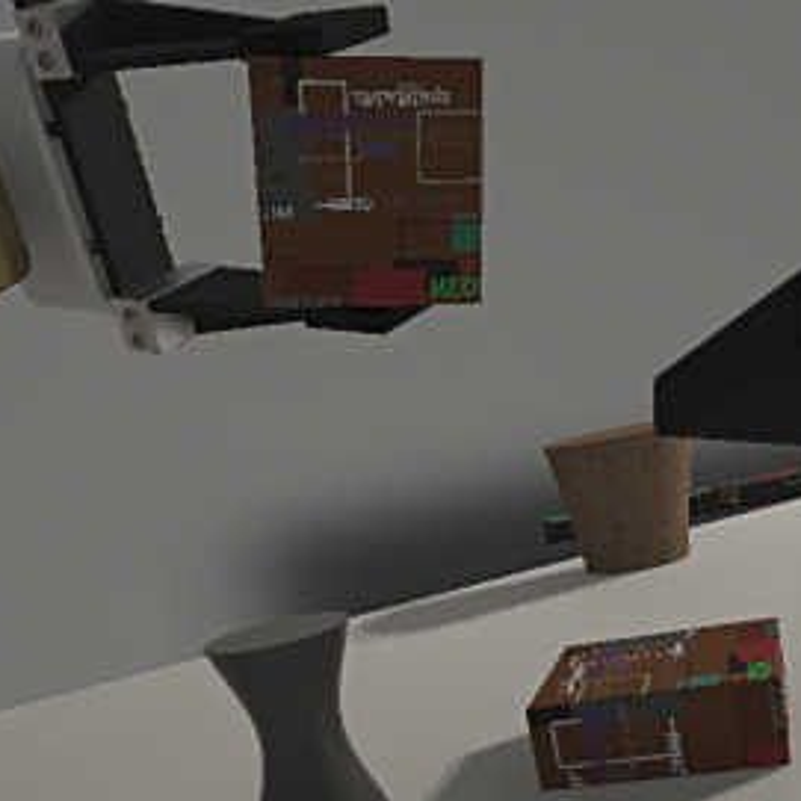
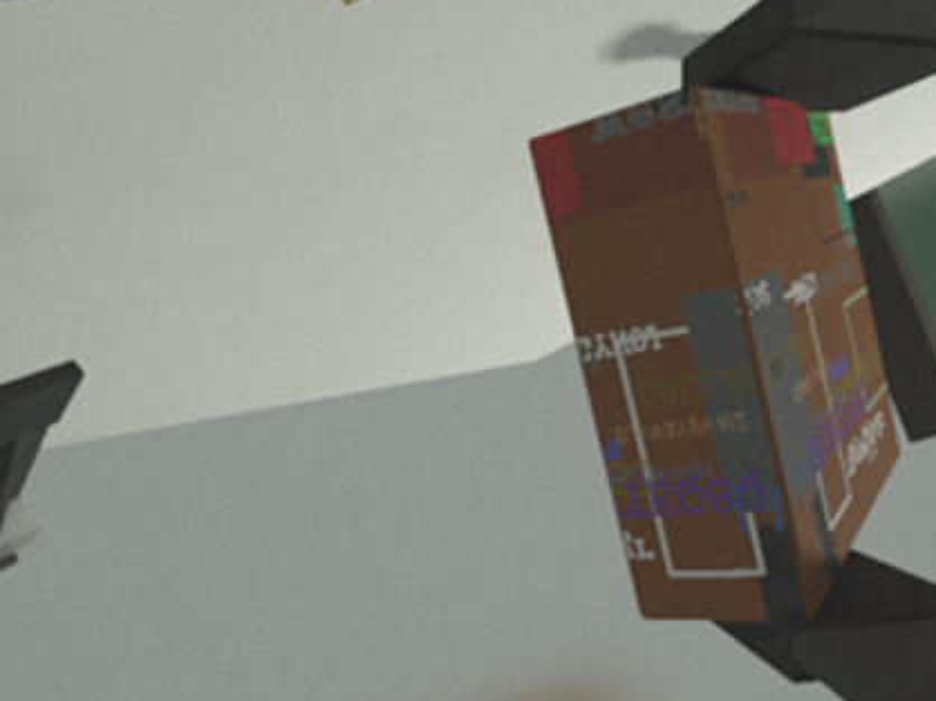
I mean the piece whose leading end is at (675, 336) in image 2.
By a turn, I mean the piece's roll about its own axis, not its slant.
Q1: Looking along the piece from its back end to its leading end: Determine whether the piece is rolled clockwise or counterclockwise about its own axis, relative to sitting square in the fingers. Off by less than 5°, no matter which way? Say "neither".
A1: counterclockwise
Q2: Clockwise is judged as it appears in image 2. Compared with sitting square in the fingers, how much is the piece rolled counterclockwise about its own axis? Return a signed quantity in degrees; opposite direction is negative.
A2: 11
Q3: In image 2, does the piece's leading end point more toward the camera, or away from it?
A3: away
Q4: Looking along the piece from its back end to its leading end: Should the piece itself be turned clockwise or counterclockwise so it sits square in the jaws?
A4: clockwise
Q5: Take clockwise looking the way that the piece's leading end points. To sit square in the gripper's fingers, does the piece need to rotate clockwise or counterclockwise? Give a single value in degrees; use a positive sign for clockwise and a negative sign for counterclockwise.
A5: 11
